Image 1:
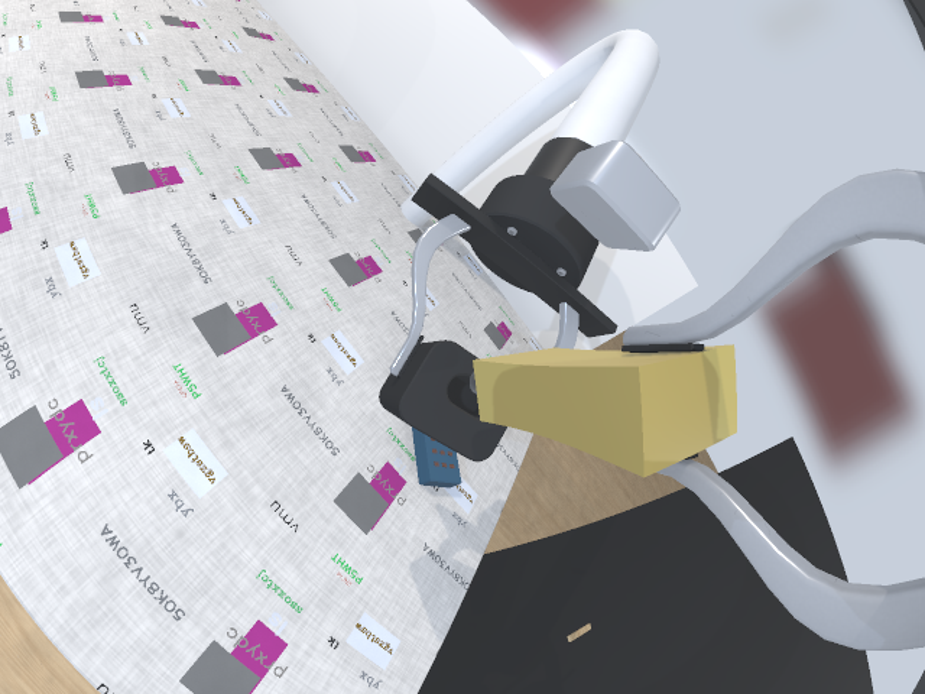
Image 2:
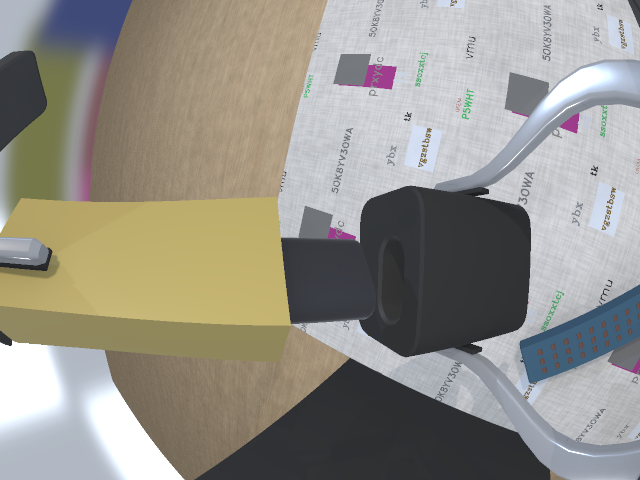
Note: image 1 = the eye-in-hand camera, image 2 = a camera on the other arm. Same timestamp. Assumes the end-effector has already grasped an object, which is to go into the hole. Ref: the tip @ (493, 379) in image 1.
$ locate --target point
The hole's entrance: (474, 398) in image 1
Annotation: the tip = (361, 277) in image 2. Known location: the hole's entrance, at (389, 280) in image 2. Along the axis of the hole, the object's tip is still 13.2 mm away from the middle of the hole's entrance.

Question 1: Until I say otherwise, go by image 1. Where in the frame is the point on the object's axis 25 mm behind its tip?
(525, 383)

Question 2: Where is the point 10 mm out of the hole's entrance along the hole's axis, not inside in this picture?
(483, 400)

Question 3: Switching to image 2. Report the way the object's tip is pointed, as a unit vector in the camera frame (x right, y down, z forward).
[0.95, 0.02, 0.30]

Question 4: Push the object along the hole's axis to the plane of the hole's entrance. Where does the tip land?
(406, 276)

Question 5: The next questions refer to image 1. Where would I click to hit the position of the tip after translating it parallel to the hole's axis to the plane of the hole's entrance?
(480, 377)

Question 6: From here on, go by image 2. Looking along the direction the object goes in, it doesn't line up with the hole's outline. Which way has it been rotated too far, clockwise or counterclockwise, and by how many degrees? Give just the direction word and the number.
counterclockwise 40

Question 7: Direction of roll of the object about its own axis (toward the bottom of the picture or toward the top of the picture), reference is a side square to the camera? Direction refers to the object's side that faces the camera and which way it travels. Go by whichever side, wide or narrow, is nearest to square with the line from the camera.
Up

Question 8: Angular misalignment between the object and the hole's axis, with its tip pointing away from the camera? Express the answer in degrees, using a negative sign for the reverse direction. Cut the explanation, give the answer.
0

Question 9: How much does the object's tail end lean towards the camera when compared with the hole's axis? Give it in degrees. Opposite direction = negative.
0

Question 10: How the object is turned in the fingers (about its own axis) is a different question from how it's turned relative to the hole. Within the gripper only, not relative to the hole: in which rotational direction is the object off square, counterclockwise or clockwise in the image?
Counterclockwise

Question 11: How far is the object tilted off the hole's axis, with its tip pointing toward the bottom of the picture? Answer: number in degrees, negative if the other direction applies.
-1

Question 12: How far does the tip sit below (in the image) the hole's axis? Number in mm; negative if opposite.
-1.0

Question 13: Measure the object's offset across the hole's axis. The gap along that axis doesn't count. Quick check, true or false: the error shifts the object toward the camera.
True

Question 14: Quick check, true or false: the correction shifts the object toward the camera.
False

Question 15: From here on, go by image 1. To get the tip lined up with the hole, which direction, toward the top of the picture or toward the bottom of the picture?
Down

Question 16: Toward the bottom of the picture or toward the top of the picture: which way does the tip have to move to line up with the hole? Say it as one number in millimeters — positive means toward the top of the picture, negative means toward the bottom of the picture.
-8.8

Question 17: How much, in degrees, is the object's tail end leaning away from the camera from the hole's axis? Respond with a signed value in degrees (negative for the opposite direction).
0
